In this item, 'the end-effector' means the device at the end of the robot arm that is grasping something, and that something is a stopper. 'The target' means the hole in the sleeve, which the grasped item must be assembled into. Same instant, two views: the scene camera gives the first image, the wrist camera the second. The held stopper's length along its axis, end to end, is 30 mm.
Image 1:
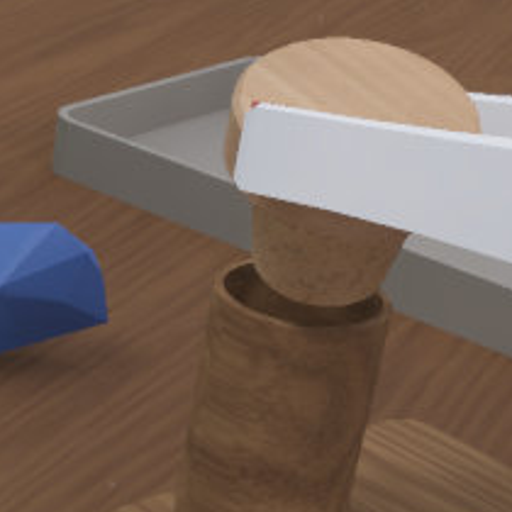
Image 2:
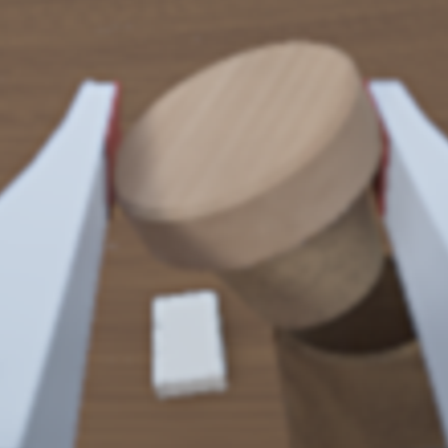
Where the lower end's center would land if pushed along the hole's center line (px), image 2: [321, 319]
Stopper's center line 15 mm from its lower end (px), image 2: [273, 201]
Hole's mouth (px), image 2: [365, 301]
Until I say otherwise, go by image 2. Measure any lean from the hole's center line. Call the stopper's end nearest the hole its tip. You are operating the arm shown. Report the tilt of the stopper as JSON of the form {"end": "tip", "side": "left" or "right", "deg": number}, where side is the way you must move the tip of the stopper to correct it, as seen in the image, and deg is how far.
{"end": "tip", "side": "left", "deg": 17}
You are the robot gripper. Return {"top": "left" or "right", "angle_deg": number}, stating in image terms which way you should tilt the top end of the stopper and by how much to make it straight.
{"top": "right", "angle_deg": 17}
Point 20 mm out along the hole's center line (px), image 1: [326, 175]
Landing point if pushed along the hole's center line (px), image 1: [308, 311]
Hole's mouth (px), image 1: [303, 292]
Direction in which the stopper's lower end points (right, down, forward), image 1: [-0.02, 0.65, 0.76]
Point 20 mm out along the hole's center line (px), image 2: [354, 191]
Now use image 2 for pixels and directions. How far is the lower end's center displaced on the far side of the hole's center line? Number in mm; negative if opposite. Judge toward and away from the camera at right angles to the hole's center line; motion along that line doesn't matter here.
-3
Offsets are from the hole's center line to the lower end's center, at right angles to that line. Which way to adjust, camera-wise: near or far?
Far.
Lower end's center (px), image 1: [318, 261]
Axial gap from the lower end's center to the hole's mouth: 8 mm
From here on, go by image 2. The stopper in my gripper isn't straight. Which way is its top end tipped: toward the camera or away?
Toward the camera.
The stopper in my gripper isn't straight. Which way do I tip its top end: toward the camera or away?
Away from the camera.
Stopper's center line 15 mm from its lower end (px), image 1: [337, 186]
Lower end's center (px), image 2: [315, 274]
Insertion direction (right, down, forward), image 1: [-0.07, 0.85, 0.52]
